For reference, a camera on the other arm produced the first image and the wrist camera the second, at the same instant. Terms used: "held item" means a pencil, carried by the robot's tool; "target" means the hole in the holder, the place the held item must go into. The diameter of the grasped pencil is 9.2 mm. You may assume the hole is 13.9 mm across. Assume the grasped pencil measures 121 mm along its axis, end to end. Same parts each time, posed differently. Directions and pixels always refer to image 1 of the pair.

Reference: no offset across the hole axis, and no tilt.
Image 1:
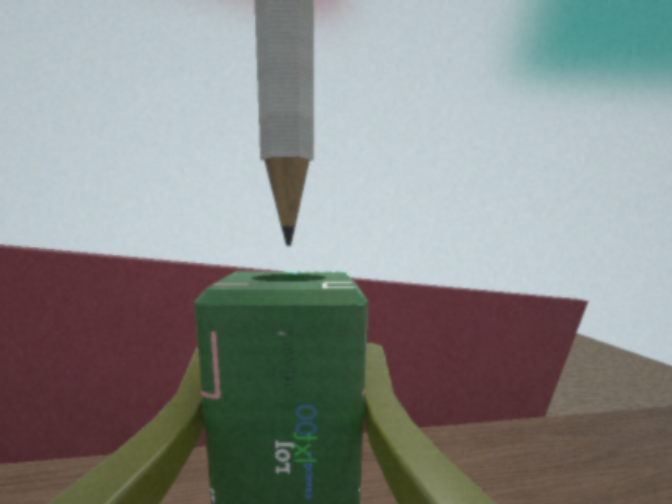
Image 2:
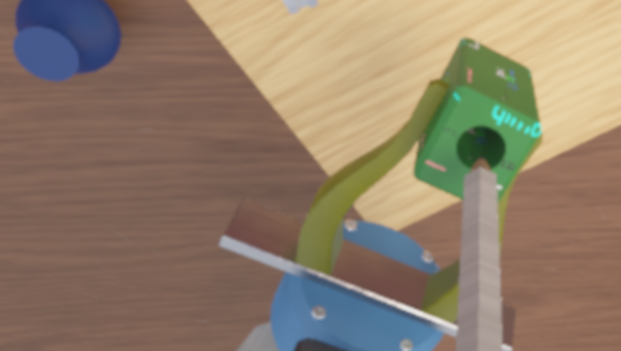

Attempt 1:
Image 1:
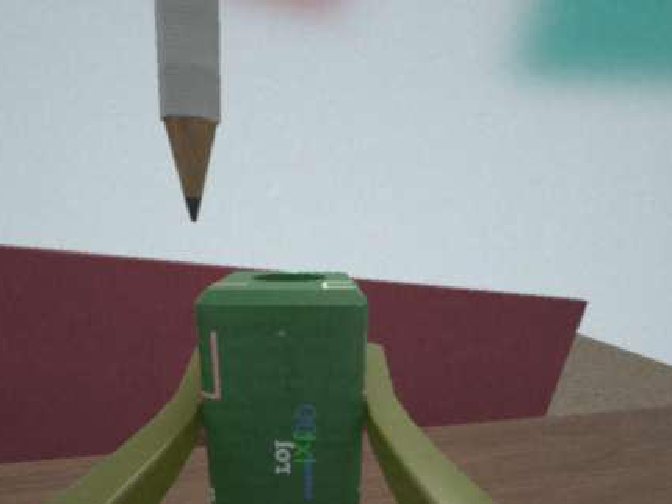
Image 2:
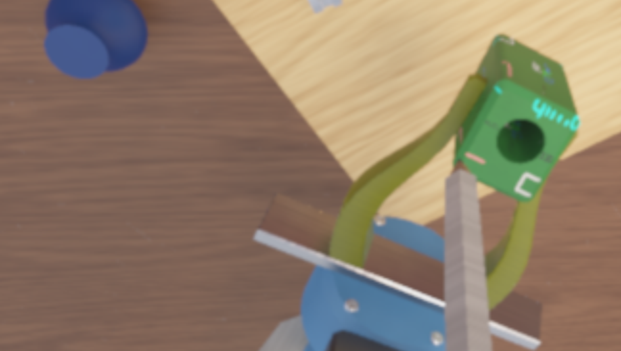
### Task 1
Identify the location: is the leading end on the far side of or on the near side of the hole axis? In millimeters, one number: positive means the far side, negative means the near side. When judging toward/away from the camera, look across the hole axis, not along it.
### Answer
-6
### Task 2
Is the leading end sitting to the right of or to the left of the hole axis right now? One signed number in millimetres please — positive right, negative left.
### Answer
-16
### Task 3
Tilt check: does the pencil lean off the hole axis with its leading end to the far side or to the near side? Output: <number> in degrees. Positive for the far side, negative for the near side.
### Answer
-1
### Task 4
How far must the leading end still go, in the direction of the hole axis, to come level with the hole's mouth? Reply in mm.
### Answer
10 mm

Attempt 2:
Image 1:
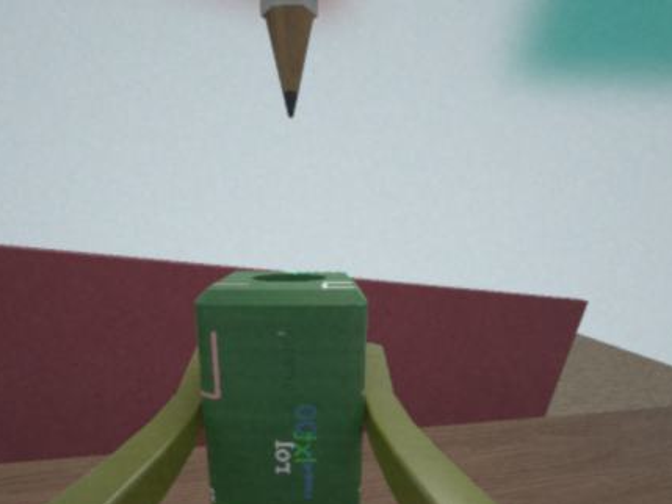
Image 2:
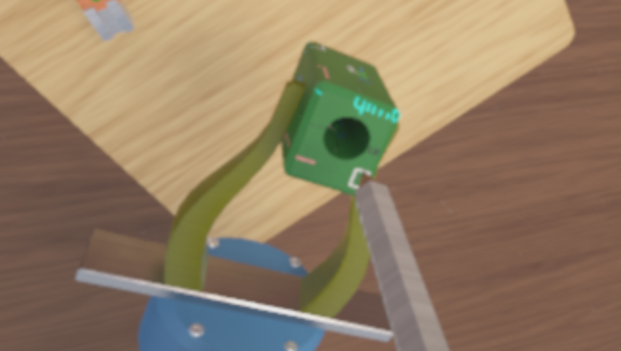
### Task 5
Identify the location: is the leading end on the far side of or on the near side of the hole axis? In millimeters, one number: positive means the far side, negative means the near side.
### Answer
2
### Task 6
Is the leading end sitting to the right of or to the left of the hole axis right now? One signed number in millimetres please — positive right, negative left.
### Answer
1
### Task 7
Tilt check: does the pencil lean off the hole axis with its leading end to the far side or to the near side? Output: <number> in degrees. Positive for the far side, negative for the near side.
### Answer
0
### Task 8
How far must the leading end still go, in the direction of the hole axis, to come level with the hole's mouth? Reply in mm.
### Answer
26 mm

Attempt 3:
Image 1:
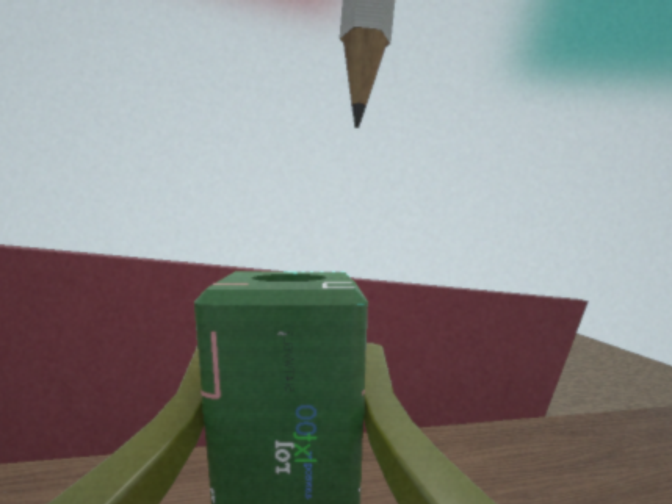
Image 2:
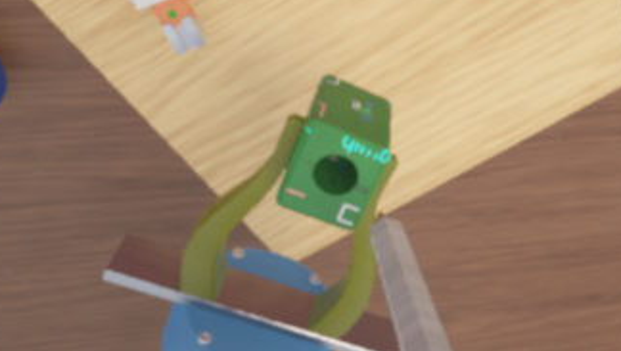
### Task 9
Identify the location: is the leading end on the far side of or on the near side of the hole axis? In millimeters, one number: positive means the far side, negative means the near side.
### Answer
7
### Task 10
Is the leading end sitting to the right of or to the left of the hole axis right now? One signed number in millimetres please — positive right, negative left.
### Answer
12
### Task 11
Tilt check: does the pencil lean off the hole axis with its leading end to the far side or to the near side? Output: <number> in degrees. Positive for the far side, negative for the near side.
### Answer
-10
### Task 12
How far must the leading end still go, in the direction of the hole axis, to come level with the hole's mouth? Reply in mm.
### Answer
26 mm

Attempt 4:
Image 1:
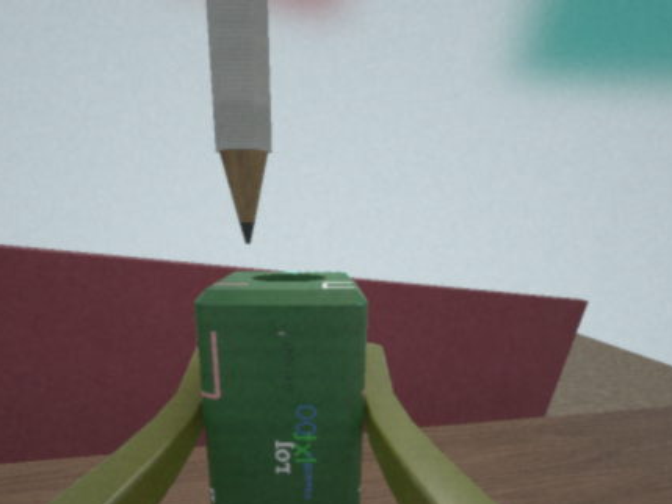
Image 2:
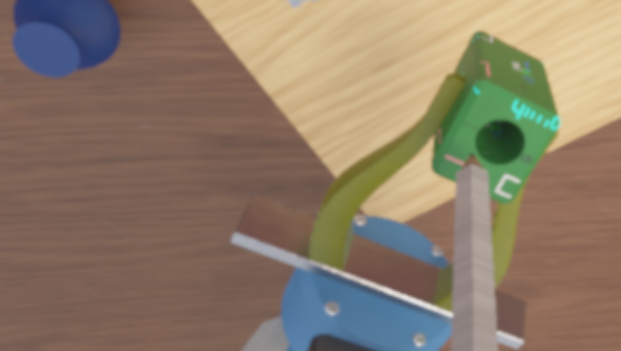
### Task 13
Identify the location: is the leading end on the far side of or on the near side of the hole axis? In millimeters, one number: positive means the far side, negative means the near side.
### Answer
-3
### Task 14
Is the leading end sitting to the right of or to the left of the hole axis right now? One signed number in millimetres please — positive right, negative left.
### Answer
-7
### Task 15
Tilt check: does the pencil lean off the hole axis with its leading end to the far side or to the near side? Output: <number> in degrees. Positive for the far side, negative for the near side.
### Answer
0
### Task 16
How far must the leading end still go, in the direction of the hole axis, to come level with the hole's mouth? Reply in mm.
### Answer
6 mm
